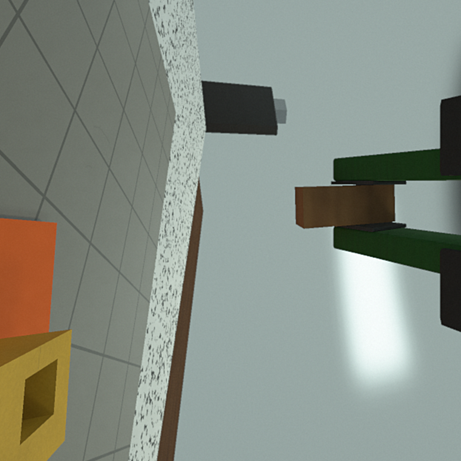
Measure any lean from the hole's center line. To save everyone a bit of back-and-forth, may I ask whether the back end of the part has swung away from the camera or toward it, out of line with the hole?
Away
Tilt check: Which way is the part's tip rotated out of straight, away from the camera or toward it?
The tip is rotated 2.2° toward the camera.
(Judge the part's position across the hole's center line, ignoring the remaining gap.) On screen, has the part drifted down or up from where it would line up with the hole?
Up
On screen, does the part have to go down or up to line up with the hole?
Down
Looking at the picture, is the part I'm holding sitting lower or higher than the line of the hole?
higher
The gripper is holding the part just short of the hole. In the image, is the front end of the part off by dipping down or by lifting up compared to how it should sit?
down
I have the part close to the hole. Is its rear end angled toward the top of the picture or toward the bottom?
Top
